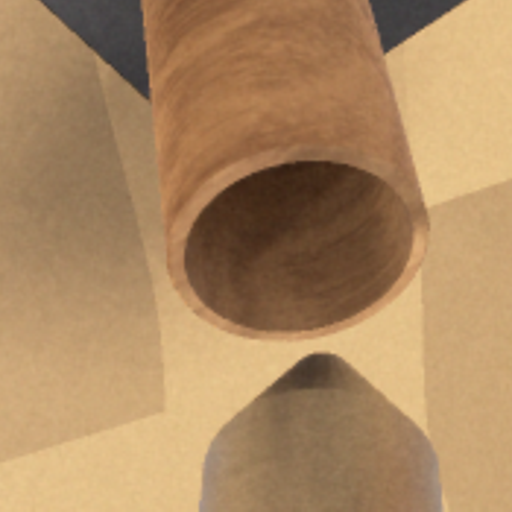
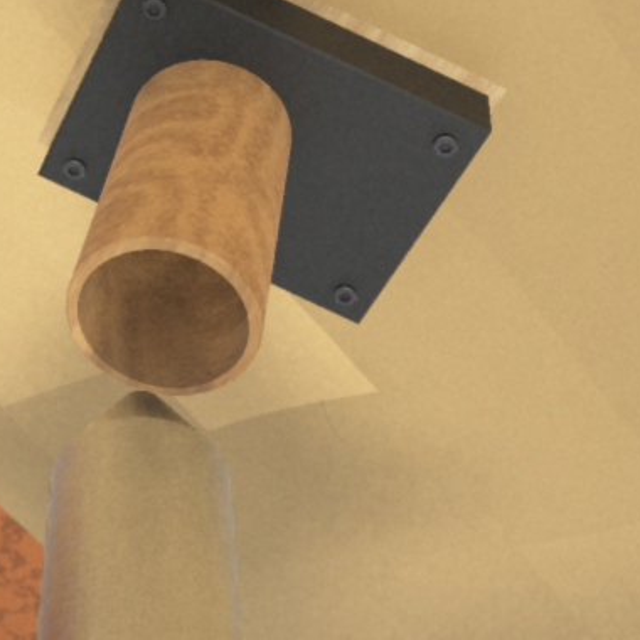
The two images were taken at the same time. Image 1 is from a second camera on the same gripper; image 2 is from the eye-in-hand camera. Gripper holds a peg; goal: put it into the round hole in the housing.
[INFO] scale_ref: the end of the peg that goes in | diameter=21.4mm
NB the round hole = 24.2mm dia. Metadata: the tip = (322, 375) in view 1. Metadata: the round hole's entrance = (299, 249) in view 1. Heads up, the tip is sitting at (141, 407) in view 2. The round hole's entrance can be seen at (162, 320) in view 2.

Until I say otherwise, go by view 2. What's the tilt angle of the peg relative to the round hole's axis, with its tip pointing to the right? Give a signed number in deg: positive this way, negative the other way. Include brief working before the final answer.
Tip at (141, 407)
30 mm back along its center line: (139, 608)
If it were straight, that would be at (91, 606)
The difference has a component of 47.0 px to the right
At about 9.36 px/mm, that's 47.0 / 9.36 = 5.0 mm
Its rear end leans asin(5.0 / 30) = 10° that way, so its tip points to the left
So: -10
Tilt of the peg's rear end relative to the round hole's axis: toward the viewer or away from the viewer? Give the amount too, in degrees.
2 degrees toward
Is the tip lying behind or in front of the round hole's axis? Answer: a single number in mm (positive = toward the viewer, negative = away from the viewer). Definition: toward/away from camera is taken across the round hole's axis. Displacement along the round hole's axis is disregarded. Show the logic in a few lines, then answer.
View 2: tip at (141, 407), round hole at (162, 320)
View 1: tip at (322, 375), round hole at (299, 249)
Let g be the gap along the axis, d the offset away from view 2's camera, and s the offset to the right in view 2
s ≈ 0.0 mm
In view 2 it looks 11.1 mm out along the axis: 0.66 g + 0.75 d = 11.1
In view 1 it looks 12.0 mm out along the axis: 0.71 g - 0.47 d - 0.53 s = 12.0
Solving: g = 16.9 mm, d = 0.0 mm
So: 0.0
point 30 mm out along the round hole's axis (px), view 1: (343, 487)
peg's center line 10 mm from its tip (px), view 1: (321, 454)
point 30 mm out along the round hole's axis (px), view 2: (121, 485)
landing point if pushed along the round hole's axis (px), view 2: (162, 320)
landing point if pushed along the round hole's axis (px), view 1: (299, 249)
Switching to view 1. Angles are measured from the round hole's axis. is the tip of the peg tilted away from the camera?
yes
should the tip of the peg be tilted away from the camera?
no
